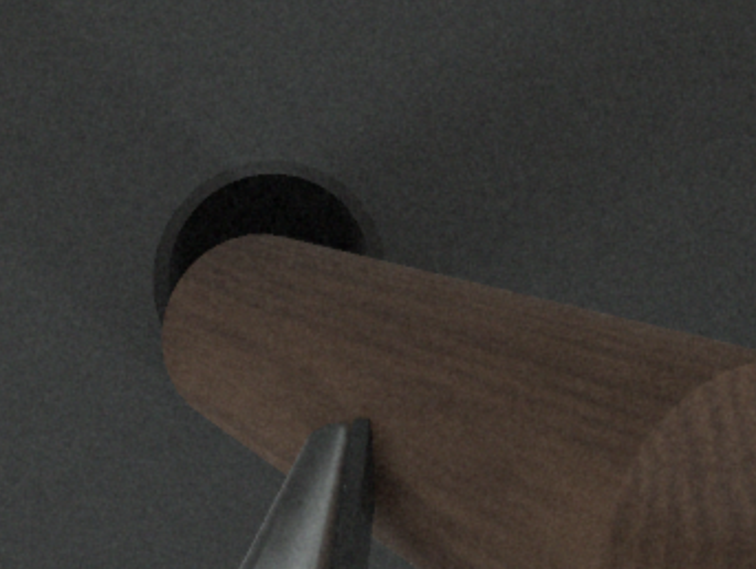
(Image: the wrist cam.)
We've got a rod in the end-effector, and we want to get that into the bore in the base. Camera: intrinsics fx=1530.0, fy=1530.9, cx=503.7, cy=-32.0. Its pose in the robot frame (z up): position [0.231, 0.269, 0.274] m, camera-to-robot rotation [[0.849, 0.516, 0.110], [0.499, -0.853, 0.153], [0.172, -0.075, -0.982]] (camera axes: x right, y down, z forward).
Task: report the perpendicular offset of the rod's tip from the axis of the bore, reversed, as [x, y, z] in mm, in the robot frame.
[-1.8, 6.9, 0.0]
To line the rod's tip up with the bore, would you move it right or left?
Right
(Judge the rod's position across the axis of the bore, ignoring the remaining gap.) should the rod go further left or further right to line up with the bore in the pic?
further right
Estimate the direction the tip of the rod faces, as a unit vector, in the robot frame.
[-0.21, -0.15, -0.97]
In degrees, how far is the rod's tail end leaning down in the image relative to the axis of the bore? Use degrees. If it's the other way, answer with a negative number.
-1
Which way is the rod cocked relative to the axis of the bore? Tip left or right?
Left
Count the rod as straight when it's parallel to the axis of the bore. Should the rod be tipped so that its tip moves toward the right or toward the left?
Its tip should move toward the right.
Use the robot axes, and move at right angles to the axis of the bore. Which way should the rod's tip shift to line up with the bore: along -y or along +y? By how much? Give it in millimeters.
+y, 7 mm
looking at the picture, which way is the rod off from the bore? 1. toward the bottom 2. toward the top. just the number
1
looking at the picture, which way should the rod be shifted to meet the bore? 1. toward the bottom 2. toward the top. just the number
2
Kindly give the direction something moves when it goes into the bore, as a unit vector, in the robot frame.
[0.00, 0.00, -1.00]
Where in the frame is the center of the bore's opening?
(270, 276)
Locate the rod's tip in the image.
(256, 330)
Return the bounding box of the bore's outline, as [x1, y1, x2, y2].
[167, 174, 371, 378]
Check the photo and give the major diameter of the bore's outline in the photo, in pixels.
208 px
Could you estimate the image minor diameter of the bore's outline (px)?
200 px
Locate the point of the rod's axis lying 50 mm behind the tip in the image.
(384, 388)
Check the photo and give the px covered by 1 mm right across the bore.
7.2
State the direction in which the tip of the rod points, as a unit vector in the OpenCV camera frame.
[-0.42, 0.09, 0.90]
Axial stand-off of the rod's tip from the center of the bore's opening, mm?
Hard to tell from nearly end-on: about 0 to 14 mm. A side view would settle it.
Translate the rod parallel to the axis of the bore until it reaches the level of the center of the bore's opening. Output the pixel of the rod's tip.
(256, 326)
